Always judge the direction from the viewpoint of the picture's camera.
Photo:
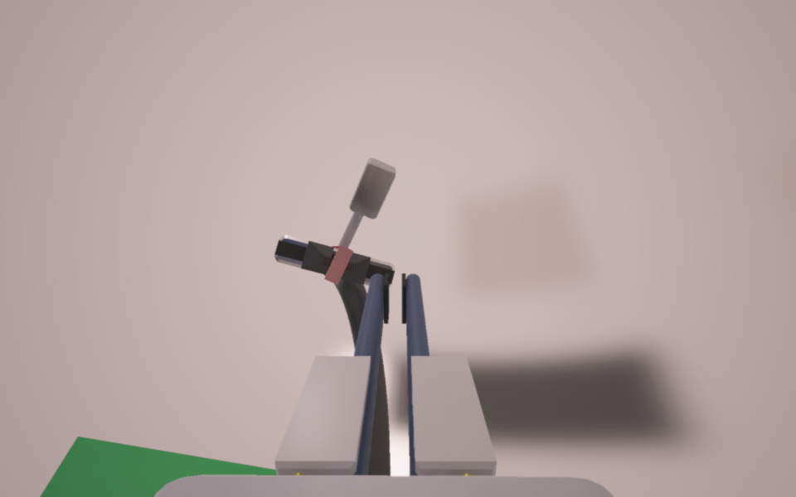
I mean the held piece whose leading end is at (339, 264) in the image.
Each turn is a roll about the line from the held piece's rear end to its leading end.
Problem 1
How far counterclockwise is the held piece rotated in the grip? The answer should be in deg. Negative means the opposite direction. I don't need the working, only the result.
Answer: -10
